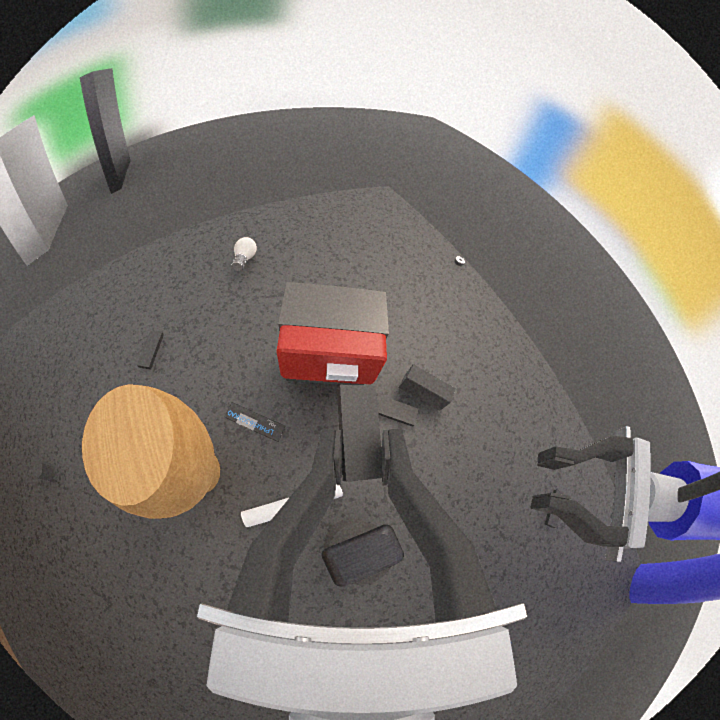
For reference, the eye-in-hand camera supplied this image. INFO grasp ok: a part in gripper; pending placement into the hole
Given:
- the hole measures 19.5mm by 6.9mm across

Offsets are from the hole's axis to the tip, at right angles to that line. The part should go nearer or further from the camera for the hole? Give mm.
Further, 56.8 mm.
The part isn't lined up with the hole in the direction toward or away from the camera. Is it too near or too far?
Too near
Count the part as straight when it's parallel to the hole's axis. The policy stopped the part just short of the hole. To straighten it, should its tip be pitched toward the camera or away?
Its tip should be pitched away from the camera.
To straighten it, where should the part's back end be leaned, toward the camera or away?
It should be leaned toward the camera.
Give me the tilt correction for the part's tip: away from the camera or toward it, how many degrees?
Away from the camera, 8°
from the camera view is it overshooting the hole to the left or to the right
to the right
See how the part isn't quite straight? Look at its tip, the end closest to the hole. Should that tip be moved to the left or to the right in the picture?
Right
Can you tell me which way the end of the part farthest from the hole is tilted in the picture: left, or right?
Right
